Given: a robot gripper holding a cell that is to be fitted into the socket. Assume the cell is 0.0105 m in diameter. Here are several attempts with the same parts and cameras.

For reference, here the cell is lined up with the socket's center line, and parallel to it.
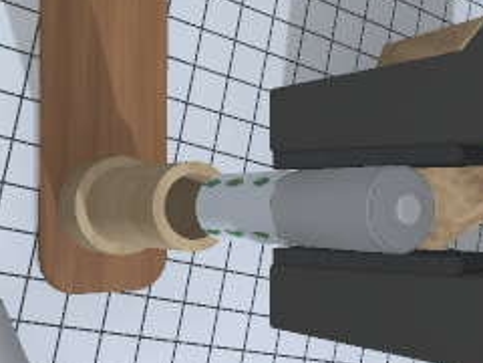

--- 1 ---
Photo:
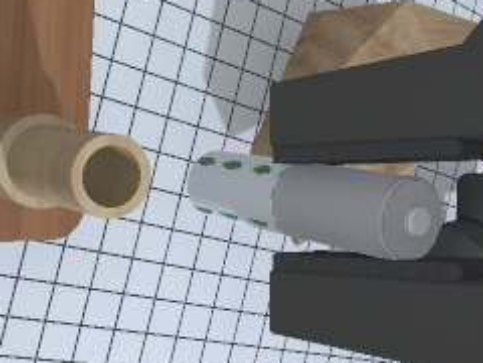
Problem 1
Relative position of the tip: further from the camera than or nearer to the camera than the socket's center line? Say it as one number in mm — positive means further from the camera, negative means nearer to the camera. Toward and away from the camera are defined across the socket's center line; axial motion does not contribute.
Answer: +3.7
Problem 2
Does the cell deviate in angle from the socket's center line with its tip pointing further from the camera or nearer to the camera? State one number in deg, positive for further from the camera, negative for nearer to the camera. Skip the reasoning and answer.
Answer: 0
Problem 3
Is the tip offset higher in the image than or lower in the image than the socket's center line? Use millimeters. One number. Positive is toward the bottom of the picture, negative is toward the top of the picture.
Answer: -2.3
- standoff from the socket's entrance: 27.2 mm
